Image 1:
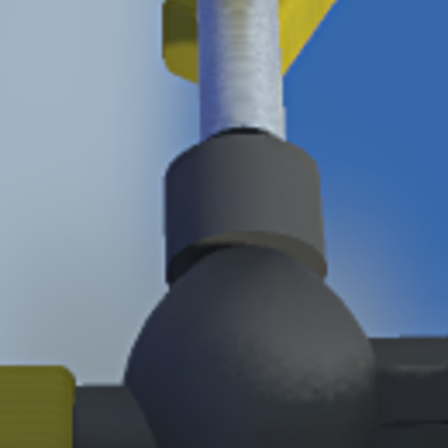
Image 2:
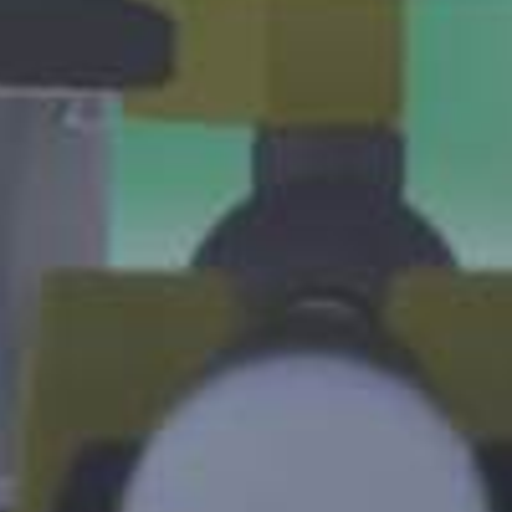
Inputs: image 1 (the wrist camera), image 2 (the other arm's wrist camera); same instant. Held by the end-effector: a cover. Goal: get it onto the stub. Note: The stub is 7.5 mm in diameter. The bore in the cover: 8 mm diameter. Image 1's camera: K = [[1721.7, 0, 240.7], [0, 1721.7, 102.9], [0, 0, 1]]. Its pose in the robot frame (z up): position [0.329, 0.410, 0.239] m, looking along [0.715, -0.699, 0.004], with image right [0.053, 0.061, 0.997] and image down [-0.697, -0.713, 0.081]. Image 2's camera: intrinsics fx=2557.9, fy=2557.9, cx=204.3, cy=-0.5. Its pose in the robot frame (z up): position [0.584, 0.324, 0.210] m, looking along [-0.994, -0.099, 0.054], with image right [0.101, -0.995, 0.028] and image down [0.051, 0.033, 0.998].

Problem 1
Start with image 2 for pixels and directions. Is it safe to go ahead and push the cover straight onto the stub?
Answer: Yes. It's lined up and straight, so slide it straight on.
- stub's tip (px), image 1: (243,151)
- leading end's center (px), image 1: (241,177)
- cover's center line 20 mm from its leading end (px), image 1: (251,386)
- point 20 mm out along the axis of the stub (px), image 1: (251,356)
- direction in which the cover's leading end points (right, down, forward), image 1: [-0.04, -0.80, 0.60]
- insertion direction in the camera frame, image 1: [-0.03, -0.80, 0.60]
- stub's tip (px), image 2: (320,361)
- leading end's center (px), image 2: (322,353)
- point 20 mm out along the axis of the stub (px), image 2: (323,331)
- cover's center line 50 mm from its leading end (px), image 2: (325,296)
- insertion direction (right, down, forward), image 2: [-0.05, -0.04, -1.00]
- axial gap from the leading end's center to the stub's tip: 3 mm
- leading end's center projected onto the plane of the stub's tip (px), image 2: (322,358)
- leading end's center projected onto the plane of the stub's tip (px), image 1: (240,152)
